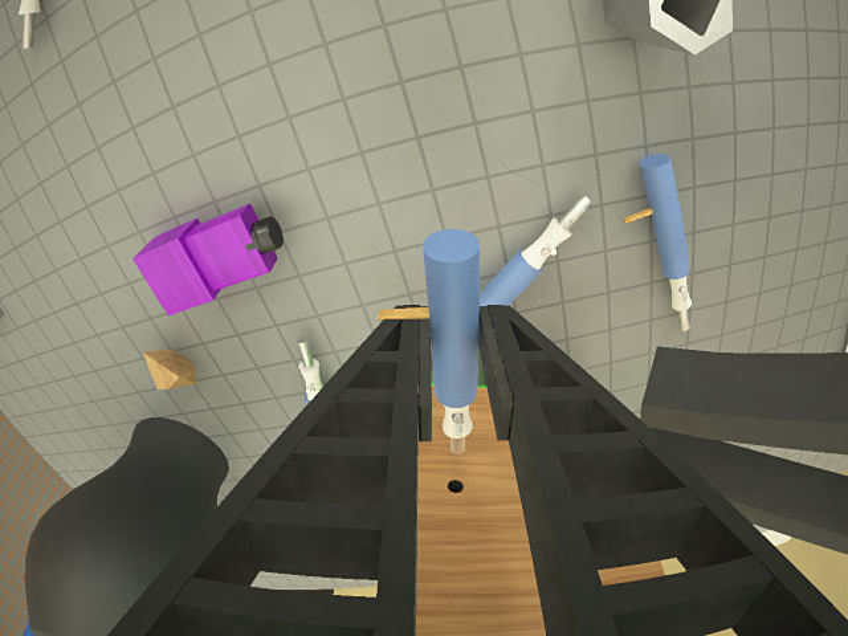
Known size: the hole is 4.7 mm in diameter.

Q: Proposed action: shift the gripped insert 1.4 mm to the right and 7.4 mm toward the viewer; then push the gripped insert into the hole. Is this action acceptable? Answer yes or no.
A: No. Swing the gripped insert's tail end 6 degrees to the right and 10 degrees away from the viewer, pivoting on its tip. Then make that move, and push it straight in.
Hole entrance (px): (455, 486)
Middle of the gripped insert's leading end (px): (457, 448)
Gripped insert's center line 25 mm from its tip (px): (456, 396)
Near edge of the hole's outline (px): (454, 492)
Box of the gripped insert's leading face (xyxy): [450, 442, 465, 454]
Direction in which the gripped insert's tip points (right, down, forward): [0.07, 0.71, 0.70]
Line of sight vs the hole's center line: 35 degrees
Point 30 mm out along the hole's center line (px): (469, 415)
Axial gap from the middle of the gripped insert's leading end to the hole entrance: 8.1 mm
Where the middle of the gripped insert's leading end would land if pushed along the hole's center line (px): (454, 465)
